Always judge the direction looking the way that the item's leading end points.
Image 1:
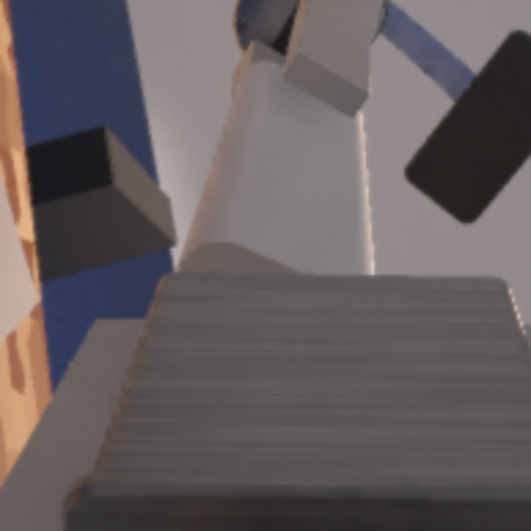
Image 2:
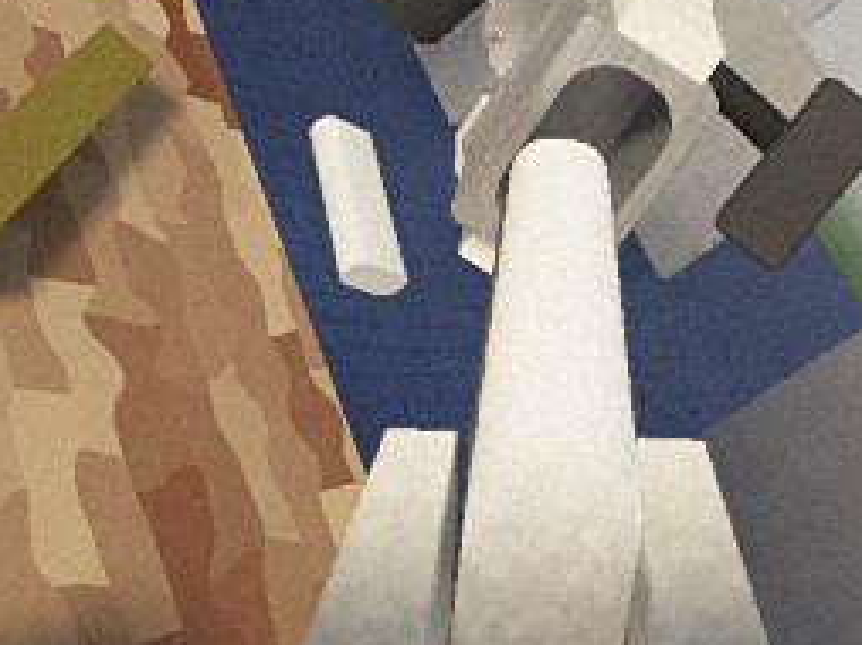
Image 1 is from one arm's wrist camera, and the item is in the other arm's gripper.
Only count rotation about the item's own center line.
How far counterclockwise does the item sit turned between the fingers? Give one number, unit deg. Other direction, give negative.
-4

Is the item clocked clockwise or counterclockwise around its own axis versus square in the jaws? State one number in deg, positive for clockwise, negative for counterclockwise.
+4
